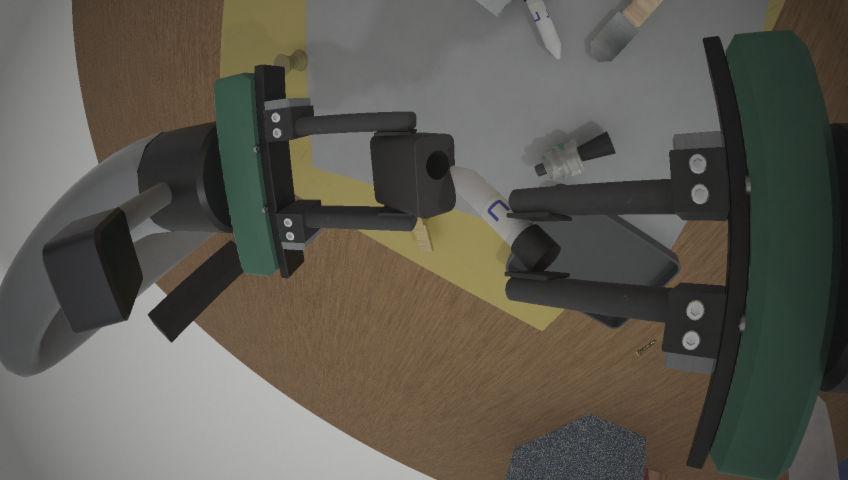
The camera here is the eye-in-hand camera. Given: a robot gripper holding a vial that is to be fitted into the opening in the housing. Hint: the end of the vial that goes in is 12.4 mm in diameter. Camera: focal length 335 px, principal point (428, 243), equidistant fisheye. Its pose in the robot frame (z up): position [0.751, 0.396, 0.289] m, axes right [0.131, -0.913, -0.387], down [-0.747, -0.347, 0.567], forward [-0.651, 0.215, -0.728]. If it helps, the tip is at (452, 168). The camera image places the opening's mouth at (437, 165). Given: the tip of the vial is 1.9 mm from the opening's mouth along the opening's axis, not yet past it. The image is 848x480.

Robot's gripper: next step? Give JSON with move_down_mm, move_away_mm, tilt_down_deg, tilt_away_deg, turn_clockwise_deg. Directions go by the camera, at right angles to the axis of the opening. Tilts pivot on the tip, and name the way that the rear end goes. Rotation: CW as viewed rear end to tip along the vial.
{"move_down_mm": -0.3, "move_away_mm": -7.7, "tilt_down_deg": -25, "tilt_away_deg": 0, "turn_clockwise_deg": 0}
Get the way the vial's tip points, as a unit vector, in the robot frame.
[0.06, 0.81, -0.58]
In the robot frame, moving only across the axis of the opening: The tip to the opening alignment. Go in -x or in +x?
+x
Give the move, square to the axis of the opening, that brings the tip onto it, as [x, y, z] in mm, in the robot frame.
[2.6, 4.2, 5.9]
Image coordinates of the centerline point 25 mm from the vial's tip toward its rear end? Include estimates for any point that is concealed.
(484, 198)
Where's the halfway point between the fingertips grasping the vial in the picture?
(519, 245)
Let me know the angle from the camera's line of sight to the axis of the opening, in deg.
41
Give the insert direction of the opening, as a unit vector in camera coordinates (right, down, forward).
[-0.63, -0.28, 0.72]
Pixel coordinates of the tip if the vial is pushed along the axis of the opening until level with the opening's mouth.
(449, 167)
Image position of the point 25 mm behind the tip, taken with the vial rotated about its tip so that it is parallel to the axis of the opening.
(493, 175)
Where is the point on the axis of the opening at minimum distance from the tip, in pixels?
(440, 165)
